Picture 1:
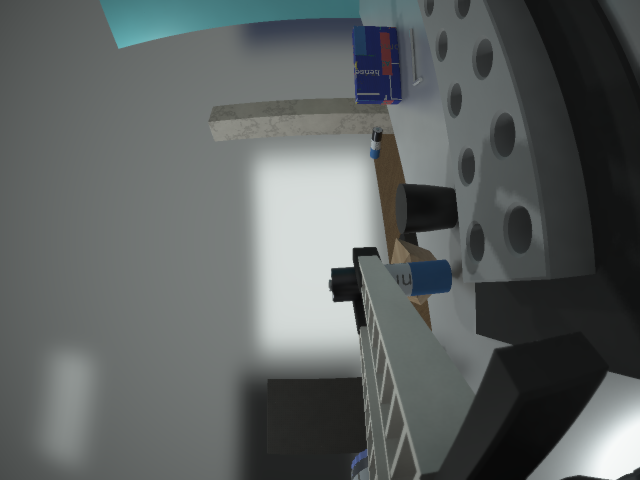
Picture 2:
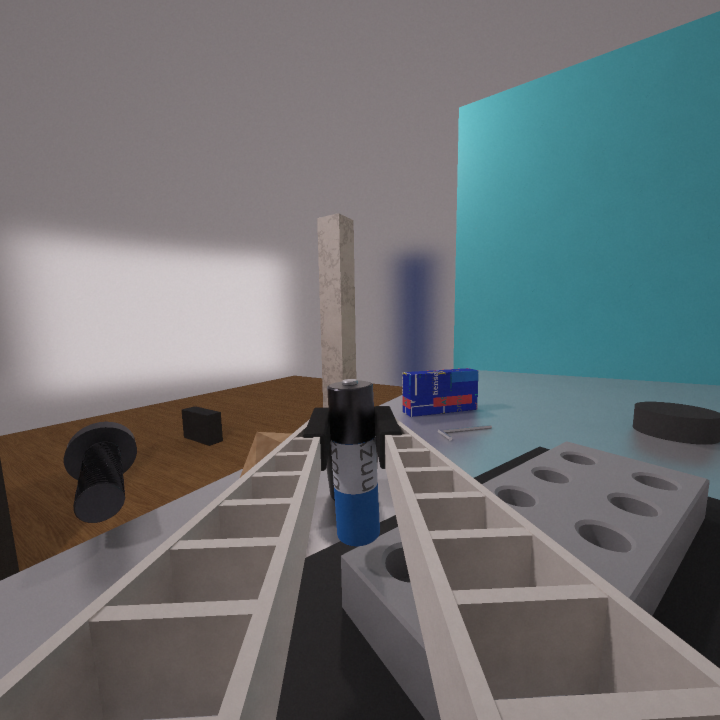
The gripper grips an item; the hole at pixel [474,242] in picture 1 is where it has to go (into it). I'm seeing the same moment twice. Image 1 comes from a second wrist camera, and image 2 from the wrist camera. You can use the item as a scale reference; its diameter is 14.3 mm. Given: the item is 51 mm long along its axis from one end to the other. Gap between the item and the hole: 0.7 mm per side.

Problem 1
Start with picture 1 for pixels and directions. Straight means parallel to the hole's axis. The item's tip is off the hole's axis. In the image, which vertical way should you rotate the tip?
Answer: Down
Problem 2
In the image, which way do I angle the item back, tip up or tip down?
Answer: Tip down
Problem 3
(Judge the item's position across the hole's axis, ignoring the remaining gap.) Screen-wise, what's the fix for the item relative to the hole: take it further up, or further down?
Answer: Take it further up on the screen.
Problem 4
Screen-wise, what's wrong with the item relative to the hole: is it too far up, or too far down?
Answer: It's too far down on the screen.
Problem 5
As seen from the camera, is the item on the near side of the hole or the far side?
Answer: far
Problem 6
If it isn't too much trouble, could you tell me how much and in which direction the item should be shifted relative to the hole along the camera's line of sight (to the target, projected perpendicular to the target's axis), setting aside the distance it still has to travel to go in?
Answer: 10 mm toward the camera
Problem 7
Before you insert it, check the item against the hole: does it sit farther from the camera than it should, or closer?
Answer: Farther
